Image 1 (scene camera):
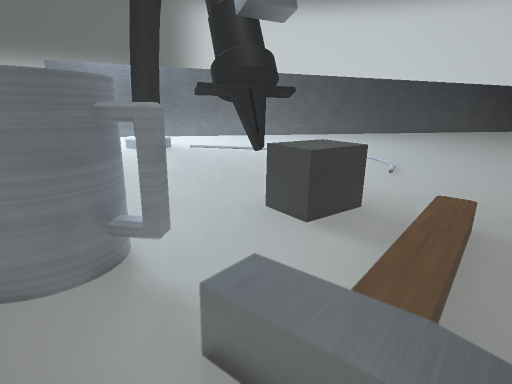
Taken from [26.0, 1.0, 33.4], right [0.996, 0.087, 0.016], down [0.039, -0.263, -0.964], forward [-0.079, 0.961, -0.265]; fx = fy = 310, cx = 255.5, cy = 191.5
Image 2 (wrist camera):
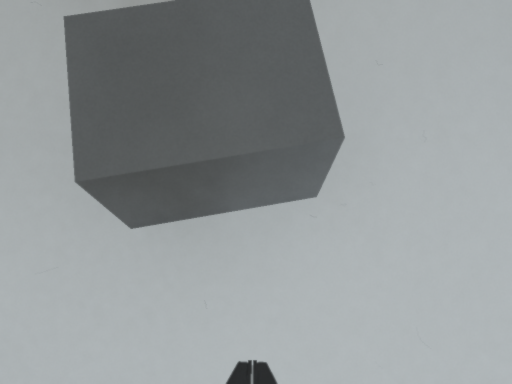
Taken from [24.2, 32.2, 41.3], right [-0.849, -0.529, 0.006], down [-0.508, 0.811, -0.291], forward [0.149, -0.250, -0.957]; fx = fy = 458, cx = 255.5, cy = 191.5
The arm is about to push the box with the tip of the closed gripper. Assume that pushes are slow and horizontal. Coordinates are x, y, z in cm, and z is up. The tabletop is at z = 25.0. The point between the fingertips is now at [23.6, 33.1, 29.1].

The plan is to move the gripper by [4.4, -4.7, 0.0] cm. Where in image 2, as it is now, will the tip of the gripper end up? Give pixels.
[209, 143]

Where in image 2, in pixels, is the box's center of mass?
[208, 119]

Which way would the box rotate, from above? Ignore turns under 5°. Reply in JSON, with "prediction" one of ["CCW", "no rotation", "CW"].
{"prediction": "no rotation"}

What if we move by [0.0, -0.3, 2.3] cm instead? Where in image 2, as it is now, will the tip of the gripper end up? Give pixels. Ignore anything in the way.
[259, 377]

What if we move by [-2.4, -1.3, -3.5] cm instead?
[337, 375]
